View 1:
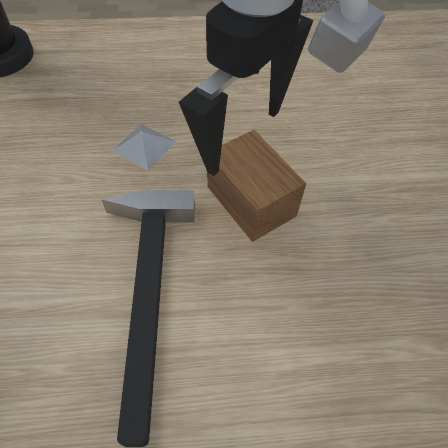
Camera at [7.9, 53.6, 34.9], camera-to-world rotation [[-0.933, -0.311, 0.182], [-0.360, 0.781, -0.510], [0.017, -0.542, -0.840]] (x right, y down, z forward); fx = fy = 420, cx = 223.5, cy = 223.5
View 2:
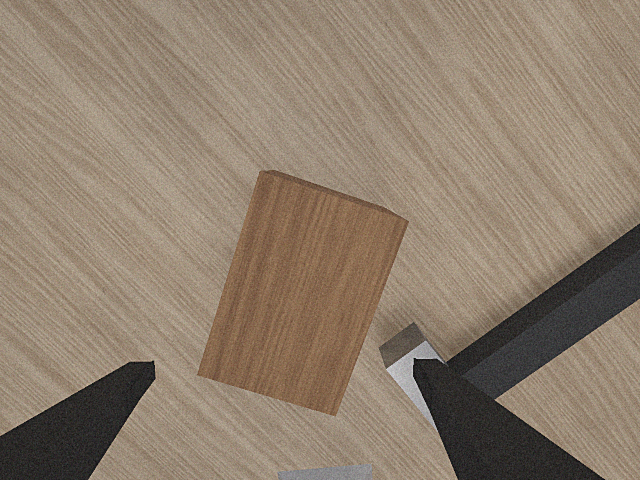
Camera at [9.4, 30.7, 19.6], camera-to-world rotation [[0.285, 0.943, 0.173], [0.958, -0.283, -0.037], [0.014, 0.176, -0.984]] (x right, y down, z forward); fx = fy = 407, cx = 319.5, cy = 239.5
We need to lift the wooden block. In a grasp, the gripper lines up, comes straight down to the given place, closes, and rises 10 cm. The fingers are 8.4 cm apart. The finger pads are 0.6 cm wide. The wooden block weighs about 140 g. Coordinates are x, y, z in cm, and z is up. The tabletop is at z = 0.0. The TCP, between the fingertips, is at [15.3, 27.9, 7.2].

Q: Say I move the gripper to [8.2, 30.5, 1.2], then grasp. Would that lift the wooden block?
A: No

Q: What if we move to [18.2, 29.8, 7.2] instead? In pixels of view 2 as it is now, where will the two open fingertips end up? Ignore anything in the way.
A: [238, 428] and [488, 425]

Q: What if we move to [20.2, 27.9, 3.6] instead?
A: [226, 428] and [420, 426]
